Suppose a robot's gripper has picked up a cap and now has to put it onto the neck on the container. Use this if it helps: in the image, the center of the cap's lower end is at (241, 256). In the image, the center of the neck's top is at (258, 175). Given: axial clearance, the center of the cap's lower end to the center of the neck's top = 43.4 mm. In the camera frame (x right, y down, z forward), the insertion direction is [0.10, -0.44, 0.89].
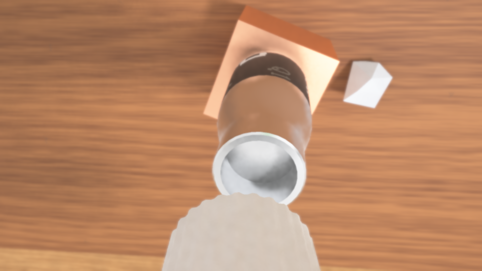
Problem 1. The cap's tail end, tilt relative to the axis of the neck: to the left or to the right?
right

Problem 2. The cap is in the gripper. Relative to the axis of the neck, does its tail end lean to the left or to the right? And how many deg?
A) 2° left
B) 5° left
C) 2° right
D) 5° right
D

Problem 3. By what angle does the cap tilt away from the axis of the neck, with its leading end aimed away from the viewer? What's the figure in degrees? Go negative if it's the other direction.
5

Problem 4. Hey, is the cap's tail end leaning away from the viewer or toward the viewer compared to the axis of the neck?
toward

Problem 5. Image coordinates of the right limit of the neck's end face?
(303, 181)

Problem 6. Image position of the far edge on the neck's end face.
(253, 211)

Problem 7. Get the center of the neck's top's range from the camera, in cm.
15.6 cm

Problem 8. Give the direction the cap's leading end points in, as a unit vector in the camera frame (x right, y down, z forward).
[0.00, -0.37, 0.93]

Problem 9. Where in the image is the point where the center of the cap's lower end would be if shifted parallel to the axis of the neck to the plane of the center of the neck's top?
(252, 175)

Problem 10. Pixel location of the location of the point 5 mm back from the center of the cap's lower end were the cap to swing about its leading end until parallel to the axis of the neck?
(239, 268)

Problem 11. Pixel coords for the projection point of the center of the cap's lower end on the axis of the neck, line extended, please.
(249, 255)
